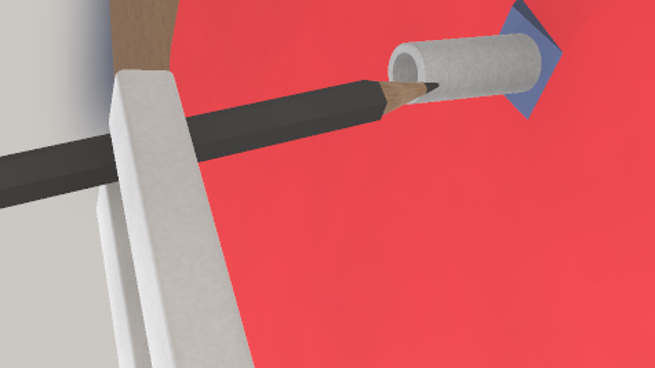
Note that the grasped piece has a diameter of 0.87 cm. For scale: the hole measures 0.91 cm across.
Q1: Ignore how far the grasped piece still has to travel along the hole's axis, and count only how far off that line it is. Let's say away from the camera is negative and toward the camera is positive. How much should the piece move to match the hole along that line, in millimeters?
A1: -13.2 mm
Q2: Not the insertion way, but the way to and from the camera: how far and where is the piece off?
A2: 13.2 mm too close to the camera
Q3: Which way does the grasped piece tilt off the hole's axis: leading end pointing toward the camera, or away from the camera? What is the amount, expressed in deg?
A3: away, 5.8°
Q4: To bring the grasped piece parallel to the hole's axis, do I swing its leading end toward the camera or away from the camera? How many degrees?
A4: toward, 5.8°
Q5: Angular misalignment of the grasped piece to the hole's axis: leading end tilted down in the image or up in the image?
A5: up
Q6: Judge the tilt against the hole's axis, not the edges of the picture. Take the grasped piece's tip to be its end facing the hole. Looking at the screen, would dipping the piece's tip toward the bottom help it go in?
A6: Yes
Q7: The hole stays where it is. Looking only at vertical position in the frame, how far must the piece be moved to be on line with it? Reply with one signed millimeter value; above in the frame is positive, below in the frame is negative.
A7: +3.0 mm
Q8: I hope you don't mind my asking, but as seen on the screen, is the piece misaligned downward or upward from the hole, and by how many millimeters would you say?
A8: Downward, 3.0 mm
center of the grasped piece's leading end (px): (437, 85)
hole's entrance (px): (404, 73)
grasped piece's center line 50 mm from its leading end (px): (226, 132)
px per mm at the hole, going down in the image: 4.6
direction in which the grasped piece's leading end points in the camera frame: [0.90, -0.20, 0.39]
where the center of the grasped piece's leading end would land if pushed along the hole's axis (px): (444, 84)
